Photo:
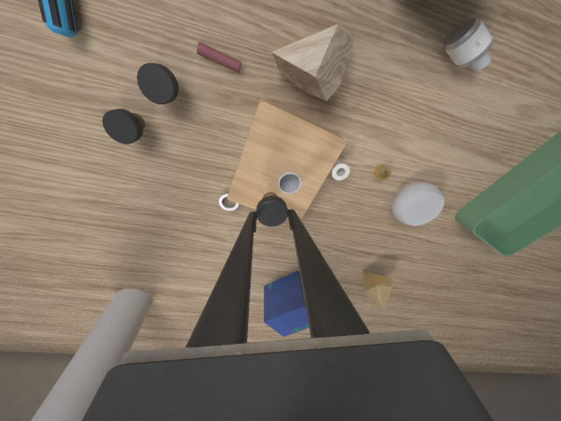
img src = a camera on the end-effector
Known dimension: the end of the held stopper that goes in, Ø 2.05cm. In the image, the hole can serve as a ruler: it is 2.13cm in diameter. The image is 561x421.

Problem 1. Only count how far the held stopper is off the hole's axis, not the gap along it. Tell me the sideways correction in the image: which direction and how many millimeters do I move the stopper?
Right, 21.7 mm

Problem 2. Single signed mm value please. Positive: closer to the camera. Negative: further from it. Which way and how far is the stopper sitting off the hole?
-9.2

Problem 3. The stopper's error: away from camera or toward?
Away from the camera.

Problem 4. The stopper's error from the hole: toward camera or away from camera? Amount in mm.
Away from camera, 9.2 mm.
